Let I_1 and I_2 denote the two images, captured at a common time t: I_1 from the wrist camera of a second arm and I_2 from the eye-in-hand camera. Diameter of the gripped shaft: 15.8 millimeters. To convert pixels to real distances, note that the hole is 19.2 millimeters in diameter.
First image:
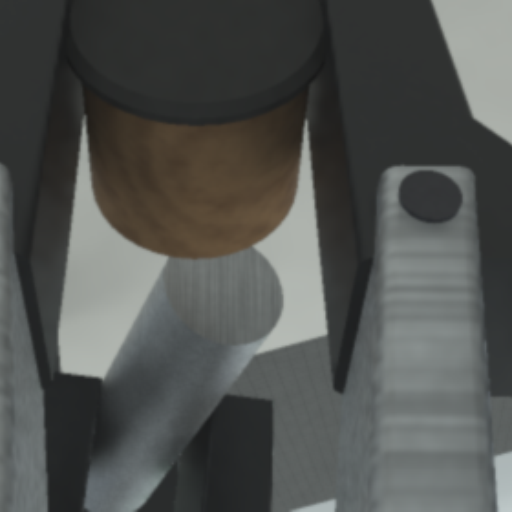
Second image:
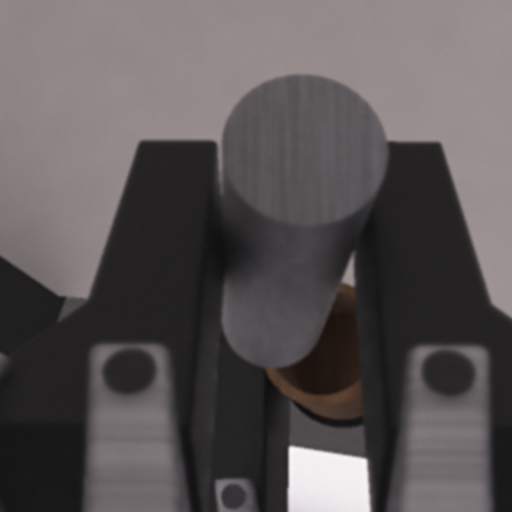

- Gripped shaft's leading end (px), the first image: [224, 287]
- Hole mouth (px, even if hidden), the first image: [194, 176]
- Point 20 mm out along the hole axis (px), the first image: [193, 280]
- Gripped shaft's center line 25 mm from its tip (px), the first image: [168, 375]
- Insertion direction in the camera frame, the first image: [0.00, -0.72, -0.69]
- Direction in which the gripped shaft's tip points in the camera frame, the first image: [0.29, -0.65, -0.70]
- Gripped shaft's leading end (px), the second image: [272, 318]
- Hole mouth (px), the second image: [322, 341]
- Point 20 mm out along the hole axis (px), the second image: [297, 317]
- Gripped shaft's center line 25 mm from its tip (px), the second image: [282, 266]
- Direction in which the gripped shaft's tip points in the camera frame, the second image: [-0.07, 0.30, 0.95]
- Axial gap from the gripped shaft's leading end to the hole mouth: 20.9 mm
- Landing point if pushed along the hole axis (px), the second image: [300, 343]
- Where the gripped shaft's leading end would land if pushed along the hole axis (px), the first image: [229, 178]
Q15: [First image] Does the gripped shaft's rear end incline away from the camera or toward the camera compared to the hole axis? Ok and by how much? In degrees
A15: Away, 3 degrees
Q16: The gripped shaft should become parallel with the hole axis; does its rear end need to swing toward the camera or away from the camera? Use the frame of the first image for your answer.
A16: Toward
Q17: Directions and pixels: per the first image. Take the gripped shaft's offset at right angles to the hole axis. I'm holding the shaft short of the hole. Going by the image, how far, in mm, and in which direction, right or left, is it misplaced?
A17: 3.9 mm, right
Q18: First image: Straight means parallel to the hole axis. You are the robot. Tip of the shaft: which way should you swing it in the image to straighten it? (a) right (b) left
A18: b
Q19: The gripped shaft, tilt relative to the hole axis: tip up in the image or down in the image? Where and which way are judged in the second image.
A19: Down
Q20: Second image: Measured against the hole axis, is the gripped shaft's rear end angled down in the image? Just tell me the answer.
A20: No
